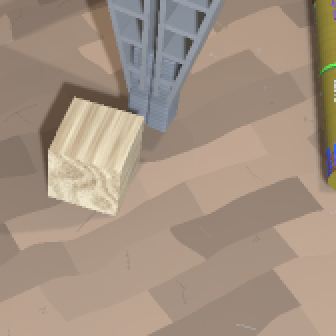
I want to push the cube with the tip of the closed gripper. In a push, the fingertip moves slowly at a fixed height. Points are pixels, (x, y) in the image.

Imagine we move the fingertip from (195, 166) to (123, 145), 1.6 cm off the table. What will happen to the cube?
It slides, and turns counterclockwise by about 15° (seen from above).
